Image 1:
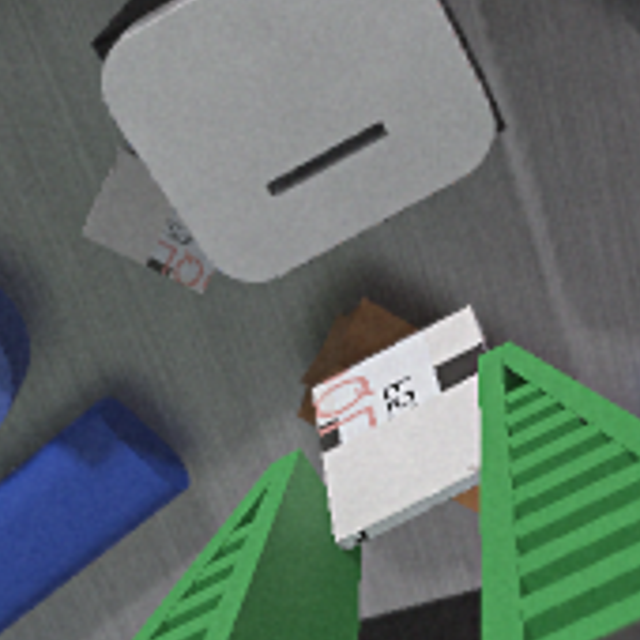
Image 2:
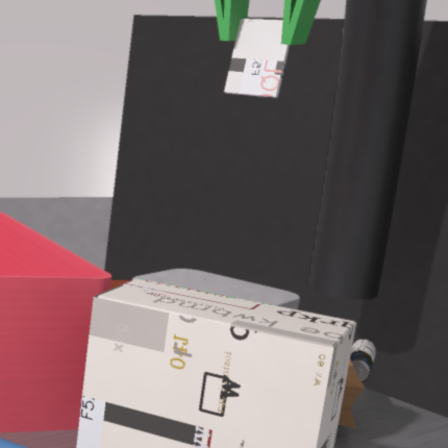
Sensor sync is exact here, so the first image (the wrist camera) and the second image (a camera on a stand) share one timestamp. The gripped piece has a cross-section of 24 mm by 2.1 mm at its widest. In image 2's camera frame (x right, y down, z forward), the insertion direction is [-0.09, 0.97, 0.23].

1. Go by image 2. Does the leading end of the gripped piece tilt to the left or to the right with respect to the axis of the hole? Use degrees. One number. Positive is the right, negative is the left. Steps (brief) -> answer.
Leading end at (250, 95)
30 mm back along its center line: (266, 24)
If it were straight, that would be at (261, 22)
The difference has a component of 5.6 px to the right
At about 2.42 px/mm, that's 5.6 / 2.42 = 2.3 mm
Its rear end leans asin(2.3 / 30) = 4° that way, so its leading end points to the left
So: -4

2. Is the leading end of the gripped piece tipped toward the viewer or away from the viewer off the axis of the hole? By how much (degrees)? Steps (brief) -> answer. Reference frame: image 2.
If it were straight, the gripped piece would be seen about 90° from end-on
It's seen about 100° from end-on
Its rear end leans 100 - 90 = 10° away from the viewer, so its leading end points toward the viewer
So: toward, 10 degrees

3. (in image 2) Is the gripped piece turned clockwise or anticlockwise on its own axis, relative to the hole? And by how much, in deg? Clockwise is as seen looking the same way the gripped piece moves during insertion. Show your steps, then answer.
Across its leading end, its midline runs from (225, 92) to (276, 97)
Matched to the hole, that would run from (225, 92) to (276, 97)
So it's rolled about 0°
So: 0 degrees

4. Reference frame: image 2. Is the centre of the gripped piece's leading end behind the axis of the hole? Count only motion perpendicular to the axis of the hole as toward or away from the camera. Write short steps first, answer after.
Image 2: leading end at (250, 95), hole at (228, 284)
Image 1: leading end at (393, 352), hole at (326, 159)
Let g be the gap along the axis, d the offset away from image 2's camera, and s the offset to the right in image 2
s ≈ -2.5 mm
In image 2 it looks 81.6 mm out along the axis: 0.98 g + 0.2 d = 81.6
In image 1 it looks 10.2 mm across the axis (right is positive): 0.87 d - 0.5 s = 10.2
Solving: g = 81.2 mm, d = 10.3 mm
So: yes

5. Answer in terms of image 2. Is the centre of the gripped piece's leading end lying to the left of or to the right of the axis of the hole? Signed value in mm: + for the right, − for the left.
-2.5

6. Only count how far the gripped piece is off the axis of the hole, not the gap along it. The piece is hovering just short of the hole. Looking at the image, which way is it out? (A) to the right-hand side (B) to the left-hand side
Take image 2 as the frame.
B
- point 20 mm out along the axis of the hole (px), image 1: (325, 191)
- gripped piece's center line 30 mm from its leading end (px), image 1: (427, 491)
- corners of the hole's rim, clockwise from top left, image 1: (264, 184), (380, 120), (388, 134), (273, 198)
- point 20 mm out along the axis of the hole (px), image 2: (235, 239)
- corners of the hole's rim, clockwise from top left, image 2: (202, 279), (205, 278), (256, 290), (253, 291)
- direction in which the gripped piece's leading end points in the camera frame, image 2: [-0.21, 0.98, 0.08]
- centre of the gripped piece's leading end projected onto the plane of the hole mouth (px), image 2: (223, 279)
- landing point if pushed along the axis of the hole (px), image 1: (380, 180)

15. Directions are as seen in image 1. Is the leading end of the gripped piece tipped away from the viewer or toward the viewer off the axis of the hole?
toward

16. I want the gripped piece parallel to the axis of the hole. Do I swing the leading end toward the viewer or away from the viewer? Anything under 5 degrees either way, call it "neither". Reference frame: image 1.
away
